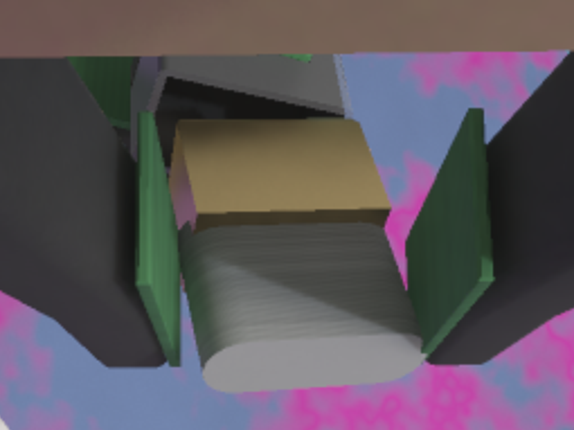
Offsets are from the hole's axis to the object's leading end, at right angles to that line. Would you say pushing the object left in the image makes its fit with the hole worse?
No
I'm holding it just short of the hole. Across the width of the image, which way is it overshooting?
To the right.
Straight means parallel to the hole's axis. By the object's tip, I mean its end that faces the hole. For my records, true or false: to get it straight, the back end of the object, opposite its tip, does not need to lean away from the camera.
True
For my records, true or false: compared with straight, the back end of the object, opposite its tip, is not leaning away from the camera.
False
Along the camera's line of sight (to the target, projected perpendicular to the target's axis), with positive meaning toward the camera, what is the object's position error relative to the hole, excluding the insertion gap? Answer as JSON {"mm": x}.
{"mm": 1}
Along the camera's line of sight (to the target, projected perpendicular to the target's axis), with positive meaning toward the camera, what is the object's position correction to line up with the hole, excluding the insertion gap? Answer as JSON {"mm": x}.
{"mm": -1}
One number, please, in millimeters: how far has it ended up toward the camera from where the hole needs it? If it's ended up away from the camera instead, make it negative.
+1 mm
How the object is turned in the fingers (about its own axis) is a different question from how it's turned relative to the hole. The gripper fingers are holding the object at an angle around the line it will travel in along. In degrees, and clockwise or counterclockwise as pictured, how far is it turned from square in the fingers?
9.8 degrees, clockwise
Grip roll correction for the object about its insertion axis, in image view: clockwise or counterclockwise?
counterclockwise
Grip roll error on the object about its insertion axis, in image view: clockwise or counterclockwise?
clockwise
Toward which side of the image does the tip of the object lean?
Left
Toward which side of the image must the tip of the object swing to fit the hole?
Right
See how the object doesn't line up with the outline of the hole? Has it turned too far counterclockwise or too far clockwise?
counterclockwise
